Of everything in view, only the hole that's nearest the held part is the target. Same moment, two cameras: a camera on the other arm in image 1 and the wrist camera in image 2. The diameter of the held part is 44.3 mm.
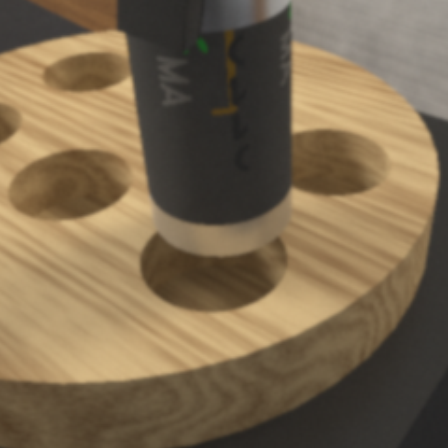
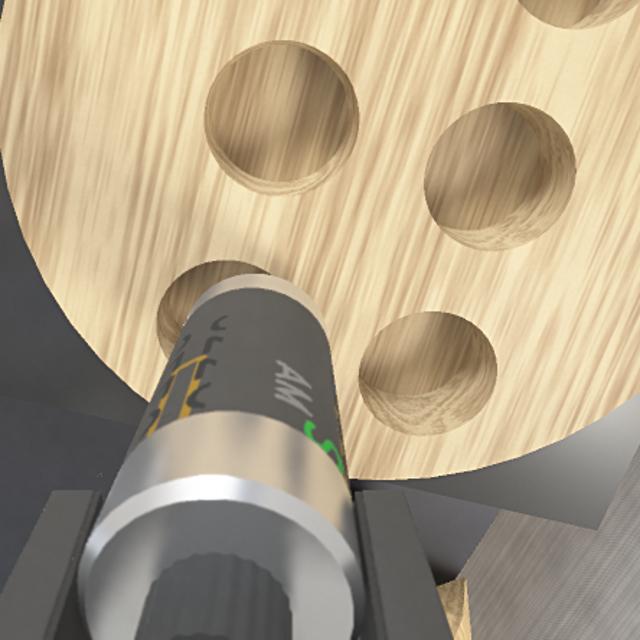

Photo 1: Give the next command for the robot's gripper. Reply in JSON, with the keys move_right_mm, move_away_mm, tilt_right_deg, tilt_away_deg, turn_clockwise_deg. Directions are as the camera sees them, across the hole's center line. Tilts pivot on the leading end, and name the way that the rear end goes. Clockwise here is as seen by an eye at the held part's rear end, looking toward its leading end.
{"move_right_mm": -3.5, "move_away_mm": -9.2, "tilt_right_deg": 2, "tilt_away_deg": 1, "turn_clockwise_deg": 0}
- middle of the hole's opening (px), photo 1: (213, 257)
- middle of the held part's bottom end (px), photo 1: (222, 212)
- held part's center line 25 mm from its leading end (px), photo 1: (217, 147)
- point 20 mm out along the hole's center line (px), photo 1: (210, 206)
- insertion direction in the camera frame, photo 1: [0.05, 0.86, 0.51]
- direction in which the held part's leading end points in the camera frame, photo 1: [0.07, 0.84, 0.53]
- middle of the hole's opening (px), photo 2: (227, 327)
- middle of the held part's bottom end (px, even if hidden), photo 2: (256, 339)
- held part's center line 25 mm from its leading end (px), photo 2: (250, 382)
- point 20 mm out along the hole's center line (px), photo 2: (221, 357)
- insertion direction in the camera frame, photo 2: [0.00, -0.24, 0.97]
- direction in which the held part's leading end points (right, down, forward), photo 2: [0.03, -0.22, 0.97]
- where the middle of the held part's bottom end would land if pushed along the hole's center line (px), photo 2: (257, 324)
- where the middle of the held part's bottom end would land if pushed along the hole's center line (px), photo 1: (223, 237)
